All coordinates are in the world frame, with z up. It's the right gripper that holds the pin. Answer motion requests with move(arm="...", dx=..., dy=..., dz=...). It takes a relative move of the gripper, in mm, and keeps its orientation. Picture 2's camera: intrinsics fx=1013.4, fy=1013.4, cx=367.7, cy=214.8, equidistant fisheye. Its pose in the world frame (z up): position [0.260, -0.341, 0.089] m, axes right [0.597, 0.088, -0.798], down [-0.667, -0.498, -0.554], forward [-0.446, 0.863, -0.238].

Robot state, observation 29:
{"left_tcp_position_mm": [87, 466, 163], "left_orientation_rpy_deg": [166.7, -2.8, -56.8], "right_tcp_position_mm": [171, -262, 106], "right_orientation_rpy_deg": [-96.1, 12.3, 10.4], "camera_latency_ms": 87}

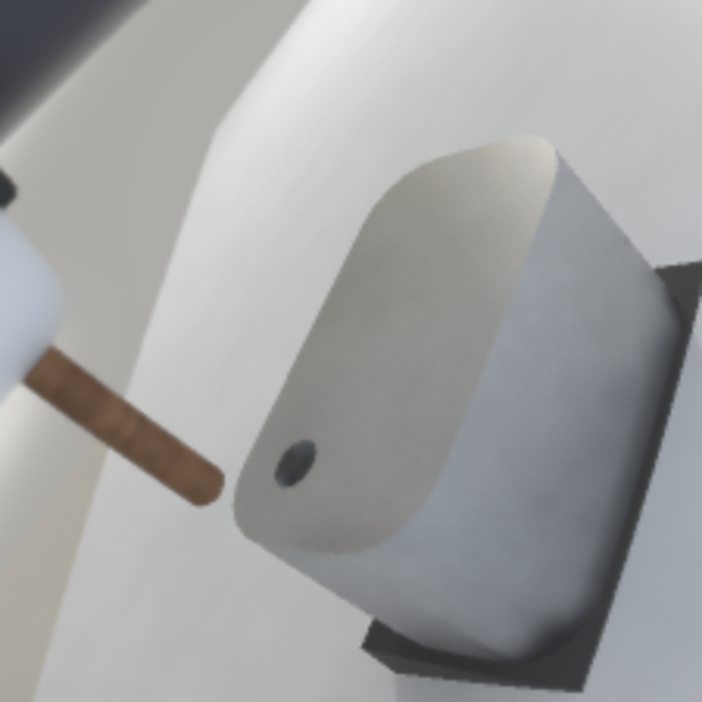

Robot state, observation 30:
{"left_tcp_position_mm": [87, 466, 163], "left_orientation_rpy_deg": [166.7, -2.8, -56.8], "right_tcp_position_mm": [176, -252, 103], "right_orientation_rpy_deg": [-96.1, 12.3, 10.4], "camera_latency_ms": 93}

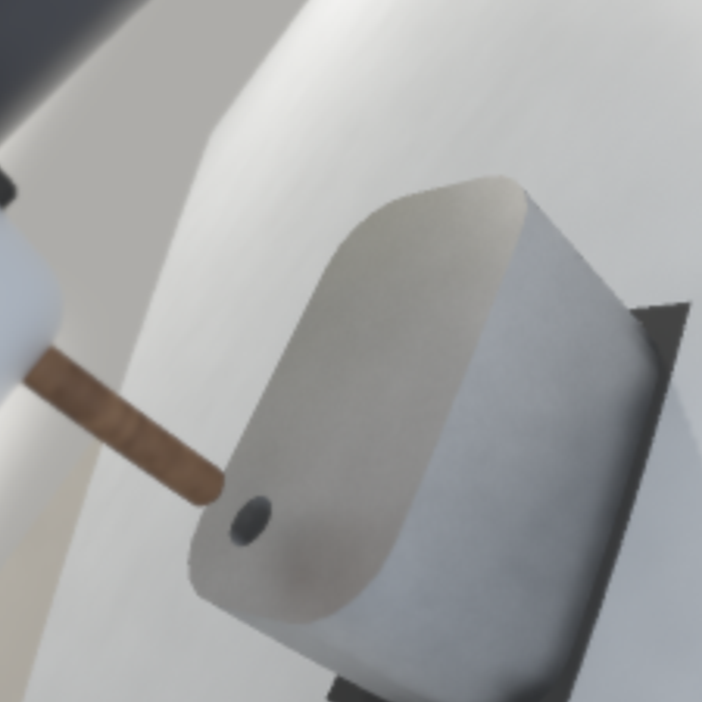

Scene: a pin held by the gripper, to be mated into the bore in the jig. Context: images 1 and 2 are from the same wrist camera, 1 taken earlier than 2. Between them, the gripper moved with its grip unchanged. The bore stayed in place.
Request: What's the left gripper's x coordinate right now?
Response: 87
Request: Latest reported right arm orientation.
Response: [-96.1, 12.3, 10.4]
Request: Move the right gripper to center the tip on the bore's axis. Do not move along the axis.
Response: move(arm="right", dx=0, dy=0, dz=0)
